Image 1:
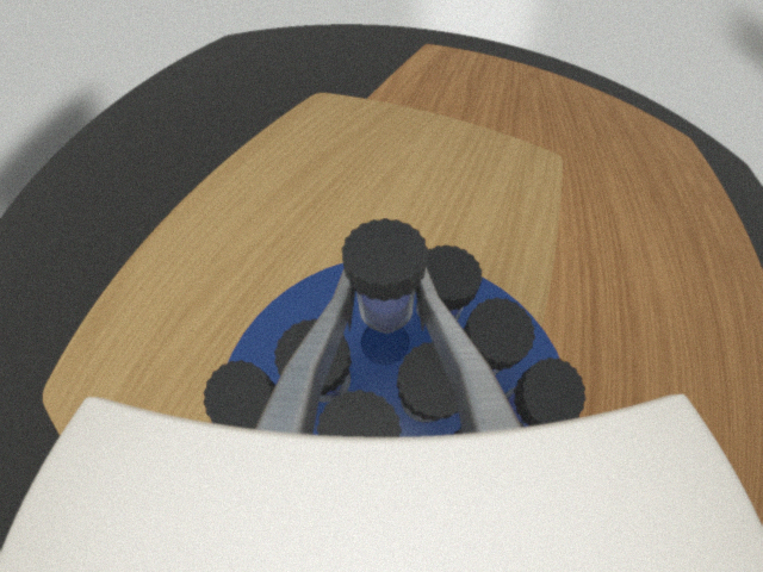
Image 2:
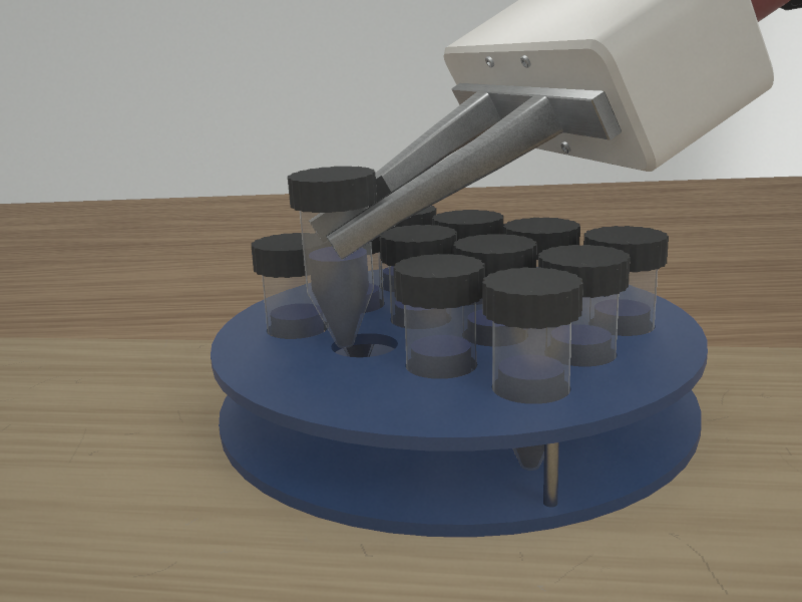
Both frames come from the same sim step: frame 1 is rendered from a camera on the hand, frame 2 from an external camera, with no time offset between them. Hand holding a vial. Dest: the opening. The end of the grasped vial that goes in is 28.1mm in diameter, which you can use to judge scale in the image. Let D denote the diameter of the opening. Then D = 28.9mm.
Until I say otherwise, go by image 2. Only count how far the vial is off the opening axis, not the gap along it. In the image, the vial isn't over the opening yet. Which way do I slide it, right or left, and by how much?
Right, 8.3 mm
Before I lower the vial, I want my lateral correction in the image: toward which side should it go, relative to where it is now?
The right.
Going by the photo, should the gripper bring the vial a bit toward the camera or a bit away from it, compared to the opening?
A bit away from the camera, 1.1 mm.
